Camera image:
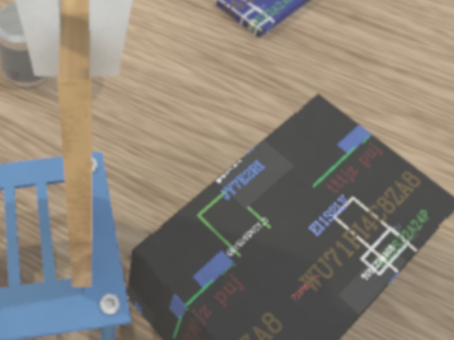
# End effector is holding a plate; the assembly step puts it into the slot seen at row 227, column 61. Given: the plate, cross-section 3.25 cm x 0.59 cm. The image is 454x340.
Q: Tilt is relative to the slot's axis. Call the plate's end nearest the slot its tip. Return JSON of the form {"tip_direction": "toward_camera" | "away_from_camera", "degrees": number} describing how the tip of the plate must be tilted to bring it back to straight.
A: {"tip_direction": "away_from_camera", "degrees": 3}
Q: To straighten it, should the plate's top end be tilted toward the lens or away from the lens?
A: Toward the lens, 3 degrees.
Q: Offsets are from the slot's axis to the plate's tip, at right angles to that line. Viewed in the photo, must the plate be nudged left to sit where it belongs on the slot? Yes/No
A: Yes
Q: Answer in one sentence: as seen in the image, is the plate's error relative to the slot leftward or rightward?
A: Its error is rightward.
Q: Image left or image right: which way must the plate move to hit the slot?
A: Image left
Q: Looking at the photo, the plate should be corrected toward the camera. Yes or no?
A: No
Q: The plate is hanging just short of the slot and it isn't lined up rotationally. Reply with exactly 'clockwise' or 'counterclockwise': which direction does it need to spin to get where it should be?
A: counterclockwise
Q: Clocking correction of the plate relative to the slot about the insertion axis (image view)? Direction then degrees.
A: CCW 8 deg
